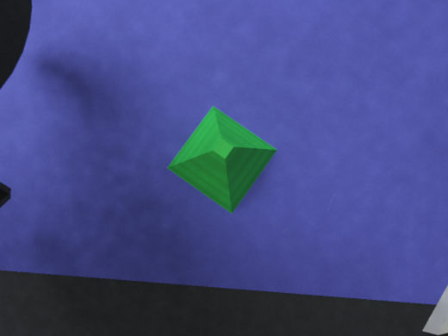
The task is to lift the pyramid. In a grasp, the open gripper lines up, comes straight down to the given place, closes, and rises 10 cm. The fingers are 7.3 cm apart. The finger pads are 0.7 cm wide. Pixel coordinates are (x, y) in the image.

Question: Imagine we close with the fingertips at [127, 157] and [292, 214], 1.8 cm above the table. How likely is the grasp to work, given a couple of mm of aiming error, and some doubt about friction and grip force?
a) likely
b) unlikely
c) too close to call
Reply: b
